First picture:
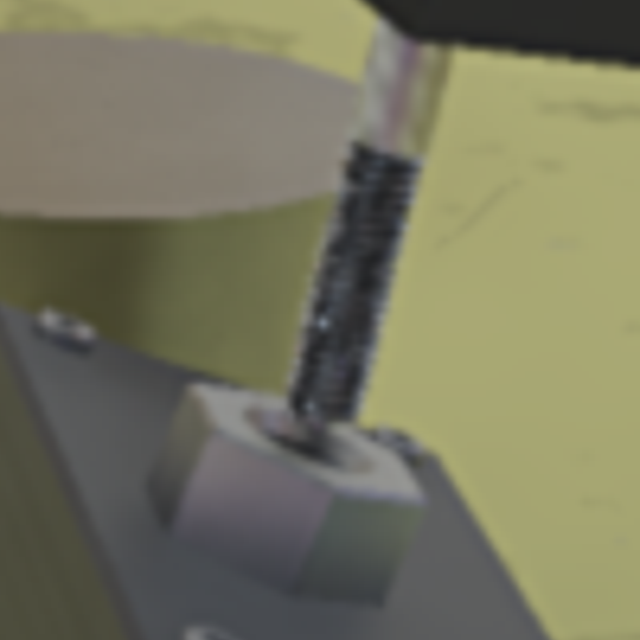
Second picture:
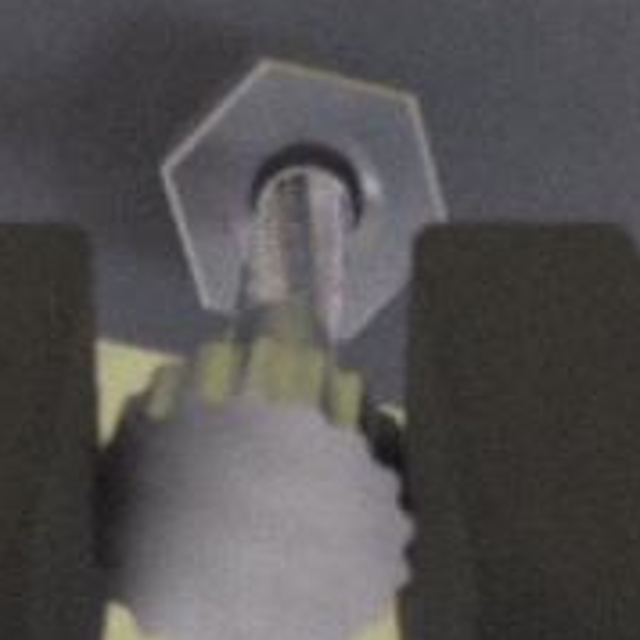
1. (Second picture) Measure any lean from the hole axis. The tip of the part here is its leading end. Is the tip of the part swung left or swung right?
It's swung right.

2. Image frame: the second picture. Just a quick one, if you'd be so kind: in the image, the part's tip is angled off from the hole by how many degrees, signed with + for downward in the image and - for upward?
-8°
